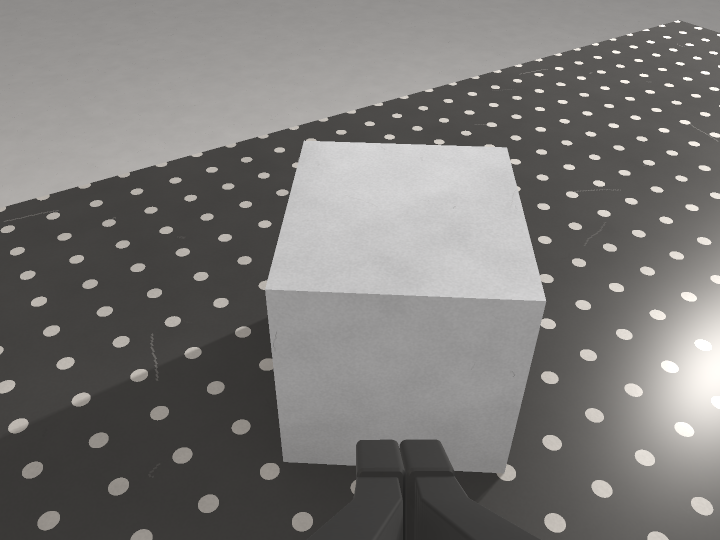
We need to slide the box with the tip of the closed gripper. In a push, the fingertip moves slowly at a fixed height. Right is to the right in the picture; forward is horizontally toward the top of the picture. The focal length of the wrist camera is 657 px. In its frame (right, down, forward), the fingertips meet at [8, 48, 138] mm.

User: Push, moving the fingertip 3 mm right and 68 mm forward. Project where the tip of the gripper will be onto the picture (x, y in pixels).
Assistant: [399, 290]

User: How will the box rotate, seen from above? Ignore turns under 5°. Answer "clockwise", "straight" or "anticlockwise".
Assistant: straight

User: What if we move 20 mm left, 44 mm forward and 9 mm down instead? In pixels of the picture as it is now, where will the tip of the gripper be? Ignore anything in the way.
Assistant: [314, 371]

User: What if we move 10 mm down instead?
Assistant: [396, 523]
